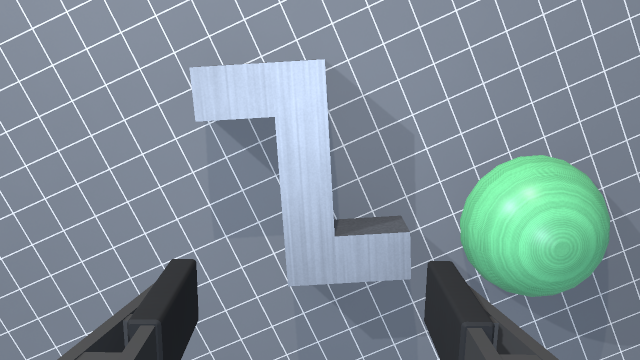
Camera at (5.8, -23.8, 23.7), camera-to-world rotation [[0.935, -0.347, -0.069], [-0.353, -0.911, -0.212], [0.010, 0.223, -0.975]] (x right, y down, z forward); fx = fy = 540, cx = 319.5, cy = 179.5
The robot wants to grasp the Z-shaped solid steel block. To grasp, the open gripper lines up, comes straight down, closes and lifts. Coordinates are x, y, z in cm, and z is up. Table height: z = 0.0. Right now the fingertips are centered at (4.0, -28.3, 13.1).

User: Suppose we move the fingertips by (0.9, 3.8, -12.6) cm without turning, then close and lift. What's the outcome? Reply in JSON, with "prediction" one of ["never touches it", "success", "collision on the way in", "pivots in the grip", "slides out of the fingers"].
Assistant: {"prediction": "collision on the way in"}

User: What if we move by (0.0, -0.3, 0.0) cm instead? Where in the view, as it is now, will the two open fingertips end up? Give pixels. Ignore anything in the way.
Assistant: (203, 301) and (429, 303)

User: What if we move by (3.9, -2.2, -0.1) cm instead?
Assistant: (405, 317) and (626, 318)
